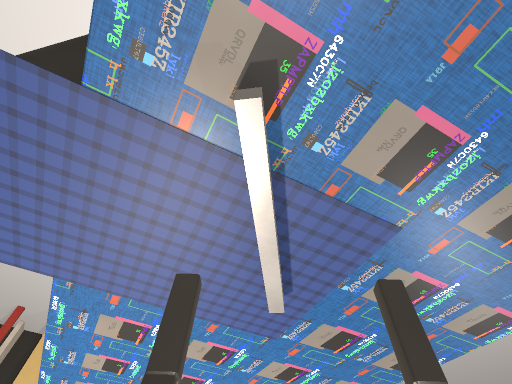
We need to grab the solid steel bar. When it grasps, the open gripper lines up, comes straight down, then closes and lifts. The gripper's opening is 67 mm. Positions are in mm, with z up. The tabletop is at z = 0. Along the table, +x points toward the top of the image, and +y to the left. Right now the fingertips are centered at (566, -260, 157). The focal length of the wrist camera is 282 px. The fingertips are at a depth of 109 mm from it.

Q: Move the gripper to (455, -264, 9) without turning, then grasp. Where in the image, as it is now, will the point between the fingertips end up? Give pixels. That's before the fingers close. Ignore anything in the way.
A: (275, 226)

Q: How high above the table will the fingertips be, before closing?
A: 9 mm

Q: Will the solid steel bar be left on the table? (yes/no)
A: no

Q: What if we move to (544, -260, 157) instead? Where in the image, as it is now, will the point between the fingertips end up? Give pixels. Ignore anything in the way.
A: (283, 313)

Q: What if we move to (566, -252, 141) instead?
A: (265, 250)

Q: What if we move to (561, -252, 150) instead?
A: (266, 274)

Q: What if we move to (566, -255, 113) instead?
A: (272, 208)

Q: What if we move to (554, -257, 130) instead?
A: (274, 249)

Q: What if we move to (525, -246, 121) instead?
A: (253, 271)

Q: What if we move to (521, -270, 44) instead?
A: (287, 196)

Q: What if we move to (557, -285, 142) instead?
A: (339, 267)
